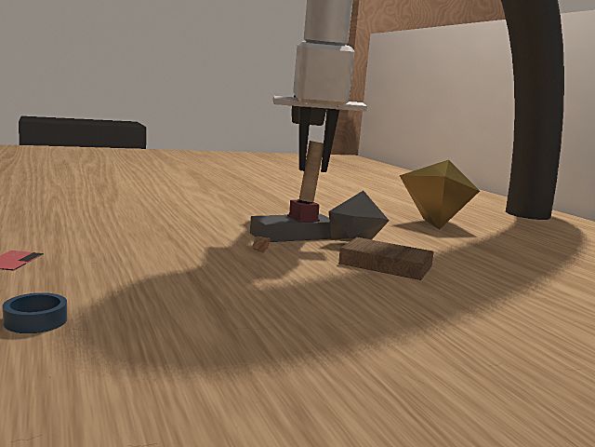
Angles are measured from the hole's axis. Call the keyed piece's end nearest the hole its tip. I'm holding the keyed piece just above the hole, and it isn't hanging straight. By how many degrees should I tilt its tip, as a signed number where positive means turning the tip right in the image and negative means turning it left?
5°
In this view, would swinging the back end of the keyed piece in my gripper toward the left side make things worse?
No
